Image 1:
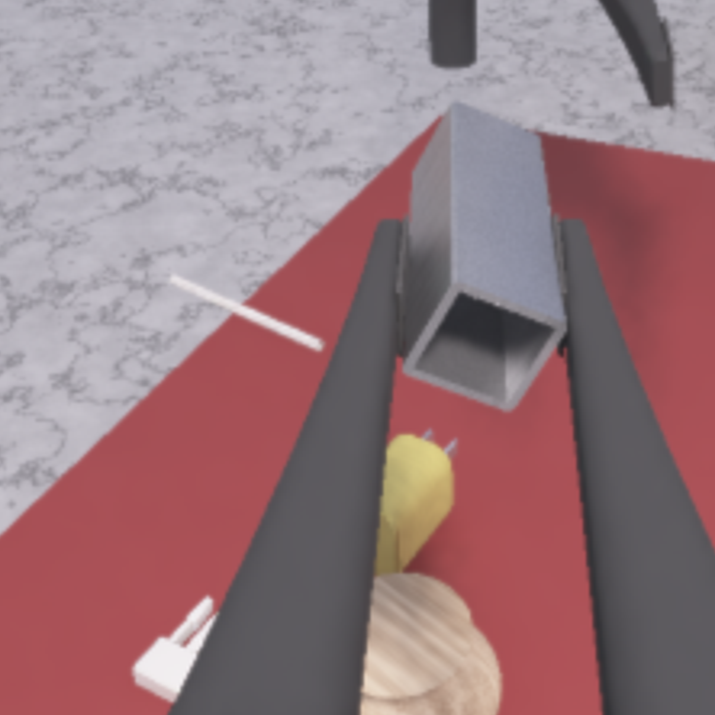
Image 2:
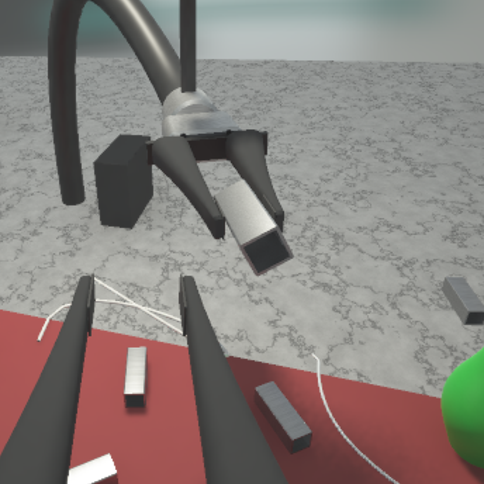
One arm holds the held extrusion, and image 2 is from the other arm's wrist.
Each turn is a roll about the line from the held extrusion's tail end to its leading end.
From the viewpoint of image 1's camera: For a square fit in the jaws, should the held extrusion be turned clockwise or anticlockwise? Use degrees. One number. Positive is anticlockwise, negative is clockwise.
27

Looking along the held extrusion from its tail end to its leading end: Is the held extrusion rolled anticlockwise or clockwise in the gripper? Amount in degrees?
Clockwise, 27°
